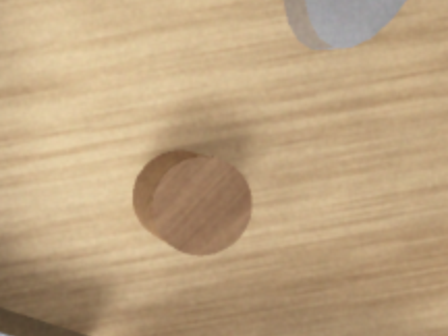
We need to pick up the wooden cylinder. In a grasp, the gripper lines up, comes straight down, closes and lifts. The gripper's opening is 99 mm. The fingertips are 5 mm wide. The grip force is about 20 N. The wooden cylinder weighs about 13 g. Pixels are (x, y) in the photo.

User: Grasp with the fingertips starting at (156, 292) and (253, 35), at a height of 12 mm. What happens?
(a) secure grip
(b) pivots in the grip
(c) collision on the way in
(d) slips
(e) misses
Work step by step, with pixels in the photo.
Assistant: Way in: clear.
The fingers overlap it by 10 mm from their tips.
Width at the pads: 34 mm
Once gripped, the pads press on it head-on.
Weight: about 13 g
Center of mass: (189, 201), 0 mm horizontally from the middle of where it's gripped
The pads can hold that.
Answer: a
